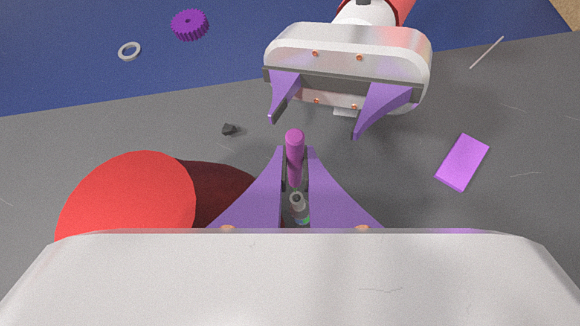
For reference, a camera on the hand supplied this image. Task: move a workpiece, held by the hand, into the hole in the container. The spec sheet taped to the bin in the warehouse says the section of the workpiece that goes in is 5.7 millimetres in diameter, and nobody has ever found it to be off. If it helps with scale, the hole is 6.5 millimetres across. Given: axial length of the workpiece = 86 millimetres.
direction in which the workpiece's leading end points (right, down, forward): [0.00, 0.37, 0.93]

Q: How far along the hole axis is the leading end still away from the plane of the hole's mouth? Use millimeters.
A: Hard to tell from this far: probably 0 to 19 mm. A closer look would help.

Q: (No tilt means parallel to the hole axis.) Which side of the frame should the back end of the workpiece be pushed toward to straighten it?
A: Left

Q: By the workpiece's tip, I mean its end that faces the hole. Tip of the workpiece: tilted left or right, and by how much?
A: Left by 5°
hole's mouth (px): (296, 197)
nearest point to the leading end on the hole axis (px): (295, 194)
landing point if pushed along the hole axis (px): (296, 195)

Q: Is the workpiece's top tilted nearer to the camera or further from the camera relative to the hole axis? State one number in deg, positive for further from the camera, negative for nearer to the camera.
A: -2

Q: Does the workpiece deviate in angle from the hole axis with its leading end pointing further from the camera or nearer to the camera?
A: further

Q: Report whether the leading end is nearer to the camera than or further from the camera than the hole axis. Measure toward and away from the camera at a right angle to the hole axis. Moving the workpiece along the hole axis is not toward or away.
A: further
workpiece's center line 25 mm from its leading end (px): (295, 181)
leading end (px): (295, 191)
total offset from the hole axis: 2 mm
